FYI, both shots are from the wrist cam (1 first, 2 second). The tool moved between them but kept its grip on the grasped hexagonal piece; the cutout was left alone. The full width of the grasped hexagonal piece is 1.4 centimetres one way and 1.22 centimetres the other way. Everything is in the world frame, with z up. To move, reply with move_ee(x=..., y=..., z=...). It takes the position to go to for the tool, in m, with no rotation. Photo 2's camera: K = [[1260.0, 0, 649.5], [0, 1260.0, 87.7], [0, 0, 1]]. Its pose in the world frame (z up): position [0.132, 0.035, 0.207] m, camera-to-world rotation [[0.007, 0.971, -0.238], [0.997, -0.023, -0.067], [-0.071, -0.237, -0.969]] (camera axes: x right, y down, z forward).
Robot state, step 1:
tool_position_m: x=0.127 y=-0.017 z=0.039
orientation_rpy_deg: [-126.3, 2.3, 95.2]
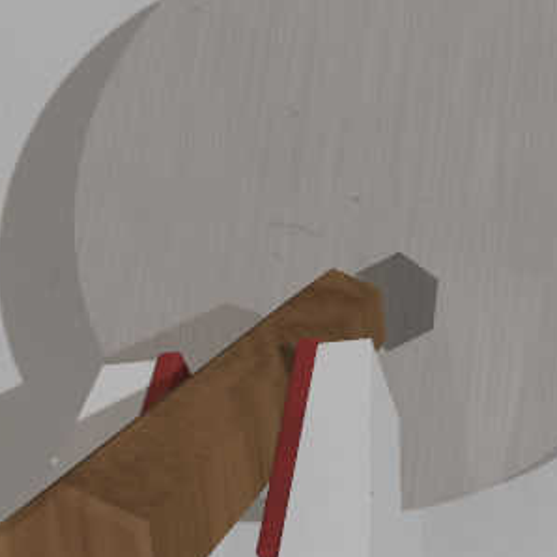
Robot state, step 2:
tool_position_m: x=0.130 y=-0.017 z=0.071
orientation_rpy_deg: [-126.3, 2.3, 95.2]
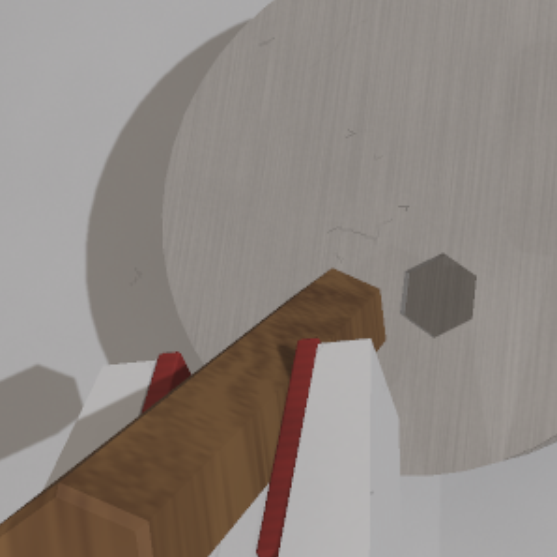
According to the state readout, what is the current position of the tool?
x=0.130 y=-0.017 z=0.071

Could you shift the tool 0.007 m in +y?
move_ee(x=0.130, y=-0.010, z=0.071)

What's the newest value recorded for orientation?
[-126.3, 2.3, 95.2]
